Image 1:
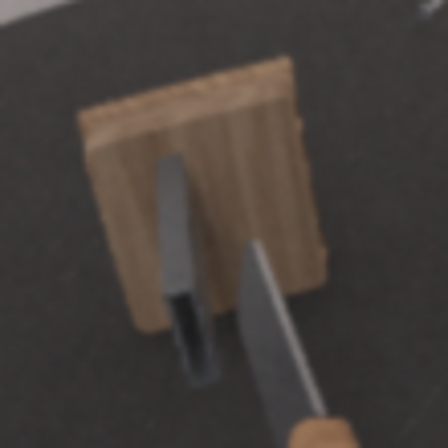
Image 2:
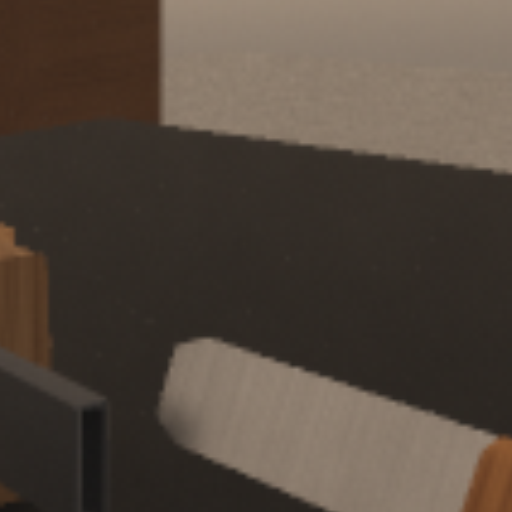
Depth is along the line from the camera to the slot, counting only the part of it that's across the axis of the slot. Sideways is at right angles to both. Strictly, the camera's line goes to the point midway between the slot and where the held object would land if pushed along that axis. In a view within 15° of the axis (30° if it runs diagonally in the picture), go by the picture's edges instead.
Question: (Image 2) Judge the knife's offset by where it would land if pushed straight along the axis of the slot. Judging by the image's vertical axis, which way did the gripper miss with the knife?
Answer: Up
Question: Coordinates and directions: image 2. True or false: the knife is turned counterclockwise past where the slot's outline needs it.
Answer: False
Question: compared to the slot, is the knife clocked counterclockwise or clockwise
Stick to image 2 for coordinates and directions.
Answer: clockwise
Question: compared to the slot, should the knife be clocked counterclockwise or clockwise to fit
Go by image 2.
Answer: counterclockwise
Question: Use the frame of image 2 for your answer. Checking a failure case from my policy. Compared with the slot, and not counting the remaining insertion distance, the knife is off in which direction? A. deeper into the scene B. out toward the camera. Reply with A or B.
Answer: A
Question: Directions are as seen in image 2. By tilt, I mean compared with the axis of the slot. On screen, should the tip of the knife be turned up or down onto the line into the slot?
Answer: up
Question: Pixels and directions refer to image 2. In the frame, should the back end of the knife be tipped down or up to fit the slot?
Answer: down
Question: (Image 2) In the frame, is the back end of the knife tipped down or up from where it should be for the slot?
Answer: up
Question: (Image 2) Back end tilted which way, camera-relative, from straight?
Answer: Away from the camera.
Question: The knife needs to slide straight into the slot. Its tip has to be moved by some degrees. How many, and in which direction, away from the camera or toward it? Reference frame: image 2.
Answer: 3 degrees, away from the camera.
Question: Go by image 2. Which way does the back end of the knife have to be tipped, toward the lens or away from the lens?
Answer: Toward the lens
